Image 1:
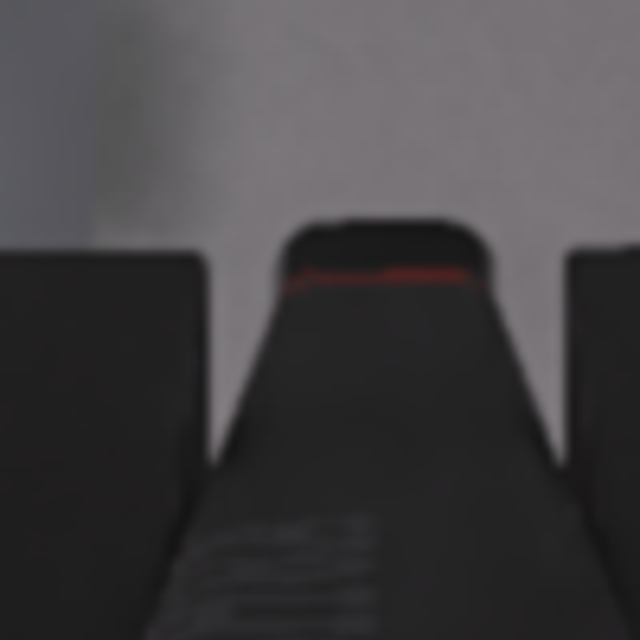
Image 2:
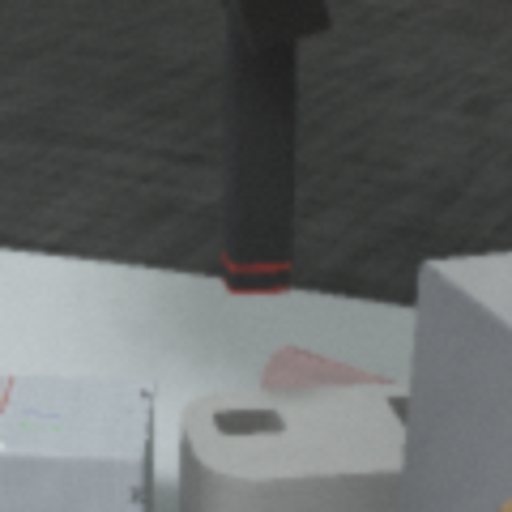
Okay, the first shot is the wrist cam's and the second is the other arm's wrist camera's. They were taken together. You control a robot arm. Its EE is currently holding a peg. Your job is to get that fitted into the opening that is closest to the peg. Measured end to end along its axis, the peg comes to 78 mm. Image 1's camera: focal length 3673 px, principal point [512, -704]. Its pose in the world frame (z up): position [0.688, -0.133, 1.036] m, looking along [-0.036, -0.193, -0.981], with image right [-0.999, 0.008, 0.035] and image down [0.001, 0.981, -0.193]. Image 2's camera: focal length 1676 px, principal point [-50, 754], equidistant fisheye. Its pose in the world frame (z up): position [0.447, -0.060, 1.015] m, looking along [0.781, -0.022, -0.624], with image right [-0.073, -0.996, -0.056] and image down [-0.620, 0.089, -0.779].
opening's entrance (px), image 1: [384, 368]
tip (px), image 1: [386, 428]
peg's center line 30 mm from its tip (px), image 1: [386, 563]
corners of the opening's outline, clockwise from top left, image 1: [272, 219], [496, 217], [498, 518], [270, 521]
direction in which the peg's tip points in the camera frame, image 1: [-0.03, 0.19, 0.98]
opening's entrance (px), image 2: [249, 421]
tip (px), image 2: [256, 285]
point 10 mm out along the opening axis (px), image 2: [251, 367]
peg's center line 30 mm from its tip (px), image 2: [260, 104]
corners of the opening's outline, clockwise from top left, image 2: [210, 411], [276, 407], [288, 432], [221, 436]
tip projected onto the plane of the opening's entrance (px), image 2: [251, 421]
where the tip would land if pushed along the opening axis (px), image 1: [385, 359]
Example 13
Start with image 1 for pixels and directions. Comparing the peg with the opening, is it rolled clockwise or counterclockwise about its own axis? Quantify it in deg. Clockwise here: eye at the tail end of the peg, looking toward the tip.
0°
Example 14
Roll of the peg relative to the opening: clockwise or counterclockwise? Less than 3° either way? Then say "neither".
neither
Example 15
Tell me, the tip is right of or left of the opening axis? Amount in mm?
0 mm
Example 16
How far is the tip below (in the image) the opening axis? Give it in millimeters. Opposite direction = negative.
0
